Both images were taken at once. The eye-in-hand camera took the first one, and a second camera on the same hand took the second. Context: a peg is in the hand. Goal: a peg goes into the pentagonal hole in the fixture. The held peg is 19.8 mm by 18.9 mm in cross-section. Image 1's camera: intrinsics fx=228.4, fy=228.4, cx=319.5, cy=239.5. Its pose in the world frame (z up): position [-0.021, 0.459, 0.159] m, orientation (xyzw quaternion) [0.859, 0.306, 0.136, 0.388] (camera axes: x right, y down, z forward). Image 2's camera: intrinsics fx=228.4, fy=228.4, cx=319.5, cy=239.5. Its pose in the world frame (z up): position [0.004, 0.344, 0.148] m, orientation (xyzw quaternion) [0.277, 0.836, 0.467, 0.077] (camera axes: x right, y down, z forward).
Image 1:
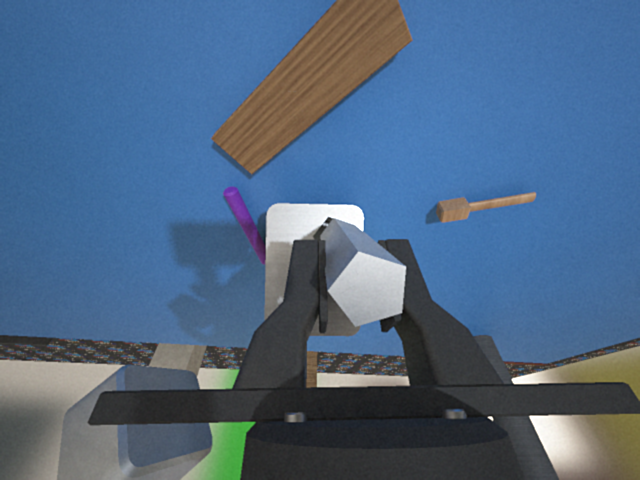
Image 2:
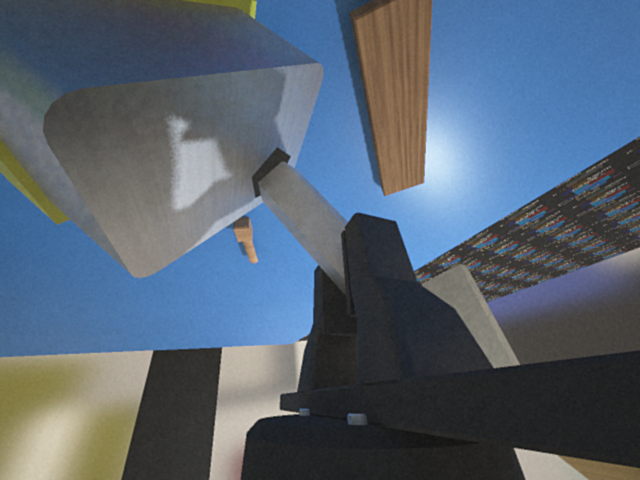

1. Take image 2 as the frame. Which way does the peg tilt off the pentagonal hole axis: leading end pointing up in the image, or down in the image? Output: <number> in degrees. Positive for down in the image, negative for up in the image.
-9
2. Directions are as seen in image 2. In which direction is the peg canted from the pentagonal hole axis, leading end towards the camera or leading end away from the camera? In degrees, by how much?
away, 8°
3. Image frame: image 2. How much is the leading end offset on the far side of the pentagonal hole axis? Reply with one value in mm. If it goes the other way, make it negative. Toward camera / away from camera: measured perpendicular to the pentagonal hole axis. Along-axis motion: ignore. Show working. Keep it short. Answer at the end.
Leading end at x=277, y=181, pentagonal hole at x=271, y=173
Gap along the axis ≈ 3.1 mm
Pushed straight in, it lands at x=271, y=177
Its miss has a component of 2.5 px away from the camera
Scale that way ≈ 1.09 px/mm
Offset = 2.5 / 1.09 = 2.3 mm
=> 2.3
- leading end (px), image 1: x=339, y=235
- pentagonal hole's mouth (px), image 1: x=334, y=237
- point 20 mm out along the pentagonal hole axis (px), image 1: x=337, y=236
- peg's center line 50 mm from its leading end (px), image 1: x=355, y=264
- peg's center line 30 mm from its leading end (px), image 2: x=325, y=234
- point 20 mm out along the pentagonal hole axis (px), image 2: x=310, y=203
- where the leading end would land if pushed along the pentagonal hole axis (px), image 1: x=338, y=235
